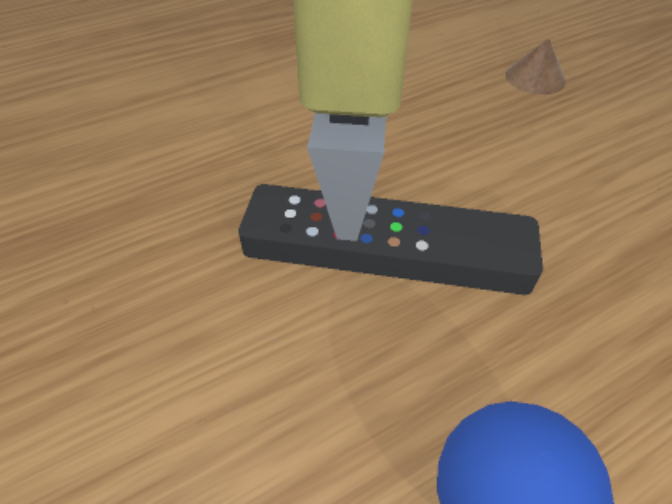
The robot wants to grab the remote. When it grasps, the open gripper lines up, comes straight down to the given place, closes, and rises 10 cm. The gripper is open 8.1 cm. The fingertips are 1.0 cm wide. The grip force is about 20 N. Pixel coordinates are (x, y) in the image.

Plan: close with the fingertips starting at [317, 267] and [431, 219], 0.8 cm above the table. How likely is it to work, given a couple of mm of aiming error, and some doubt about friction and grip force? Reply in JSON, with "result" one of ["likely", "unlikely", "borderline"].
{"result": "unlikely"}
